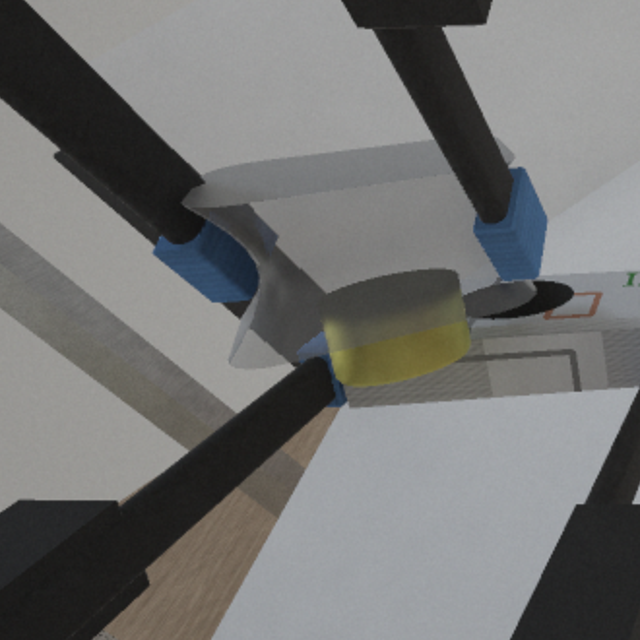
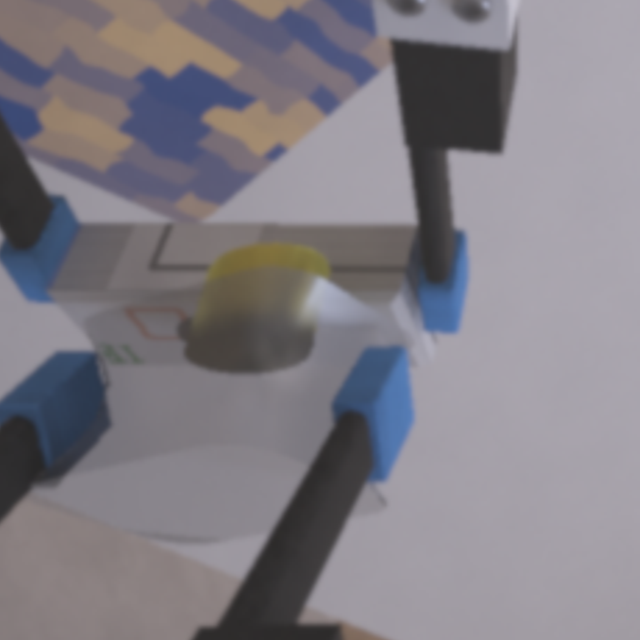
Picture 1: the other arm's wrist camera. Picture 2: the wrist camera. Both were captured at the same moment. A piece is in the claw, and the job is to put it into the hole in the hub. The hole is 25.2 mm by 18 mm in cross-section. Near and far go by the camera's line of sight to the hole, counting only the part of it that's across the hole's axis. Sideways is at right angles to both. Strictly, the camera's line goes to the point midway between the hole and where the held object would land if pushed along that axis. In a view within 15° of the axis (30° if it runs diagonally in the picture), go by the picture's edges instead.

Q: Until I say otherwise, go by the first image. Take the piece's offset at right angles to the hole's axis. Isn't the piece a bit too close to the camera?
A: Yes
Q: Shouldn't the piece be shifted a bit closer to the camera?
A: No
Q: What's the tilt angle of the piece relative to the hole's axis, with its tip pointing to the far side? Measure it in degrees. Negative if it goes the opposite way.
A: -4
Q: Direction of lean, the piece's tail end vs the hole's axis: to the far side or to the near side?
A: far side
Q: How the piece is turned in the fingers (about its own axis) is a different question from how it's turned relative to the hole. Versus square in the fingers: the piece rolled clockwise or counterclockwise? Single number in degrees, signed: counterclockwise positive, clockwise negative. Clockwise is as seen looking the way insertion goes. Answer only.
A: 25
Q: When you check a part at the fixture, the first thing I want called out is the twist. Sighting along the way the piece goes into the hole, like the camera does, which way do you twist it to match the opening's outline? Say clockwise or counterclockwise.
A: clockwise
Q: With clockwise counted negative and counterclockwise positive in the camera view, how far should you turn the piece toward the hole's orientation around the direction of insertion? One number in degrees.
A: -25°
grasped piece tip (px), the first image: [407, 362]
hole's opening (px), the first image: [515, 298]
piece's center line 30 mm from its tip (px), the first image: [374, 213]
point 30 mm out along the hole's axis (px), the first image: [494, 172]
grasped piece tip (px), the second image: [270, 267]
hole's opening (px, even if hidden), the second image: [245, 337]
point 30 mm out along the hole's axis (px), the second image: [192, 494]
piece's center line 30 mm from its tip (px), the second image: [223, 440]
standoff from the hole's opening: 0.6 mm
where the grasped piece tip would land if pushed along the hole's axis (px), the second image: [271, 263]
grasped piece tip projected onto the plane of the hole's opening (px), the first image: [407, 365]
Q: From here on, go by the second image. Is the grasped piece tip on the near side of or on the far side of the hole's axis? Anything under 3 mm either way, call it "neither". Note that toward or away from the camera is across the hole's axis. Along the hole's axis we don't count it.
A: near side
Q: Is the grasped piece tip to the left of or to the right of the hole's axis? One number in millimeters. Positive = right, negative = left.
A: 0.2
